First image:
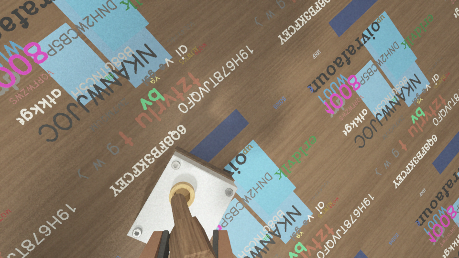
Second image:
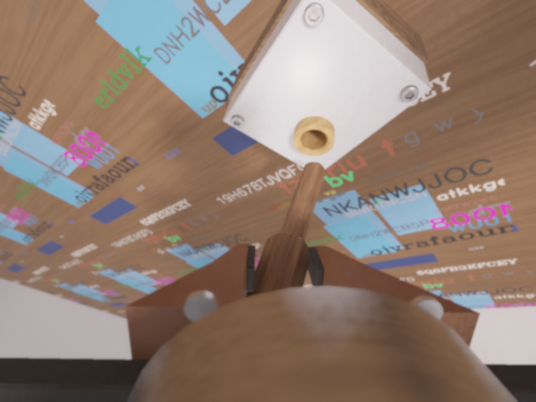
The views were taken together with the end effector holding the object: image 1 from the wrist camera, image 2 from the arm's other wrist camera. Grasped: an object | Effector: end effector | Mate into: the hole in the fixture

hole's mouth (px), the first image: [181, 196]
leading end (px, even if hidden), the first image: [177, 199]
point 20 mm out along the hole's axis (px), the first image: [180, 209]
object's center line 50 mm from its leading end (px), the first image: [190, 248]
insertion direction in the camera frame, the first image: [-0.18, -0.01, 0.98]
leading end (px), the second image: [315, 167]
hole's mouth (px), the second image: [313, 141]
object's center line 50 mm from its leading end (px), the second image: [280, 272]
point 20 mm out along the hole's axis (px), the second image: [310, 175]
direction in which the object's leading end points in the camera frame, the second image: [0.32, -0.76, 0.56]
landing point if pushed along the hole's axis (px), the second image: [316, 147]
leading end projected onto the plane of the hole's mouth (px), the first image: [179, 192]

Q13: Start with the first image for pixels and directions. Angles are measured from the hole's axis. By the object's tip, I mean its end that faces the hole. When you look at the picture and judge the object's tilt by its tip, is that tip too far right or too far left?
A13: The tip is too far left.

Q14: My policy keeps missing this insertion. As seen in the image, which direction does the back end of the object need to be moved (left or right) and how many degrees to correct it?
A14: Left, 10 degrees

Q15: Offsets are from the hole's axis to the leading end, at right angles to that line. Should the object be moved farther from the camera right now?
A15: Yes

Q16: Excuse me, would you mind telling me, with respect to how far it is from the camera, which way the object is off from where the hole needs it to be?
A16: Too near the camera
